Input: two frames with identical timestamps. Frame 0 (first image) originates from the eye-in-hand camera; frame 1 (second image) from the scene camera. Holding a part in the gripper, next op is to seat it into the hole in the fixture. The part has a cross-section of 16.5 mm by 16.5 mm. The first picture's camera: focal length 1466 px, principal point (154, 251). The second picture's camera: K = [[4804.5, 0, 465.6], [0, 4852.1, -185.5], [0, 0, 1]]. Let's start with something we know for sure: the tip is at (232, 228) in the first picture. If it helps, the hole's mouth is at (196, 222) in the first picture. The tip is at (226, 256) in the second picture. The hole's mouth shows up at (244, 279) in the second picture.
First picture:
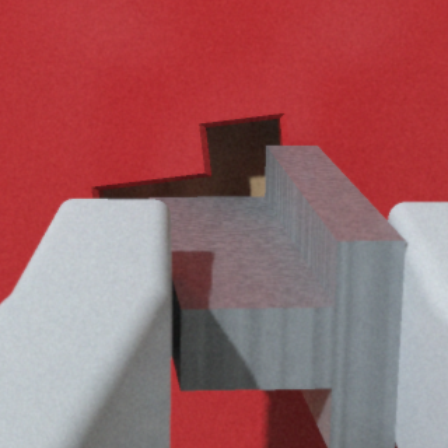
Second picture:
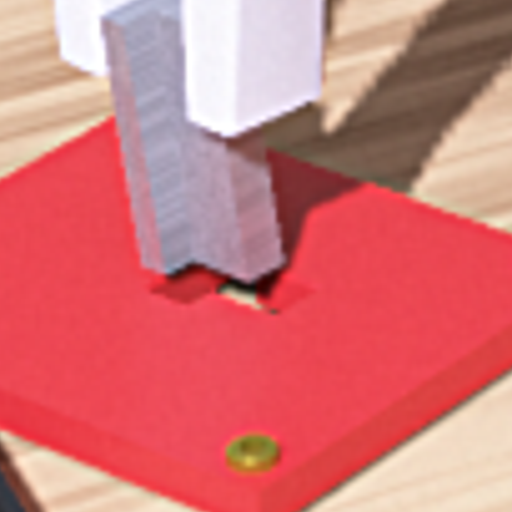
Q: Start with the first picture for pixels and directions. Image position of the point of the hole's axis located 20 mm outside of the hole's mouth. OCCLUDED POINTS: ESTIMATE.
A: (200, 290)
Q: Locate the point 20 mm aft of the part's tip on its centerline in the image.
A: (259, 284)
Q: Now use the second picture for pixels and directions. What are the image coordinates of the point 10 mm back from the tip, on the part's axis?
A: (215, 190)
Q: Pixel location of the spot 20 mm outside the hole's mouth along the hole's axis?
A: (236, 146)
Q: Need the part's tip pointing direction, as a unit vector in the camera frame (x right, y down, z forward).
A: [0.13, 0.91, 0.38]
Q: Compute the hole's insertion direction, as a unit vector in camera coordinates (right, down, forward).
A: [0.03, 0.92, 0.40]
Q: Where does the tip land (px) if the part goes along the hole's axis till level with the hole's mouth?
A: (227, 271)
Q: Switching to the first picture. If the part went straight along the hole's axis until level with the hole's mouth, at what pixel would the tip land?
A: (231, 221)
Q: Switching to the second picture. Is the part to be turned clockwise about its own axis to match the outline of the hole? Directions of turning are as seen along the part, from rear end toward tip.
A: no
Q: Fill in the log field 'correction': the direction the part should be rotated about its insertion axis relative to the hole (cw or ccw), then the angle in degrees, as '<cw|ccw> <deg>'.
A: ccw 8
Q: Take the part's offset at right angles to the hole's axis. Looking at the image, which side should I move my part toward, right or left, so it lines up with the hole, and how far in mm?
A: Right, 2.3 mm
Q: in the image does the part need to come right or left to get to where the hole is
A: right
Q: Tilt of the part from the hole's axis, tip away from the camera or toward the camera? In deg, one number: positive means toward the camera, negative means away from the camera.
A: 1
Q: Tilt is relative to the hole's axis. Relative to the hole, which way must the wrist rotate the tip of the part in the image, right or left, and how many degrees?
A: Left, 6 degrees
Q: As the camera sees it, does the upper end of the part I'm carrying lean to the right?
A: No
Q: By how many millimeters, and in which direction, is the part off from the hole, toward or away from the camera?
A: 2.6 mm away from the camera
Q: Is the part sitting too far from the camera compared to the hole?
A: Yes
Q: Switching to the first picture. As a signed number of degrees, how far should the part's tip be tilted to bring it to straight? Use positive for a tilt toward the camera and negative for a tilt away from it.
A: +3°
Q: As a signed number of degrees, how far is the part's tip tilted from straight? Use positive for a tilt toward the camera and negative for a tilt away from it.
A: -3°
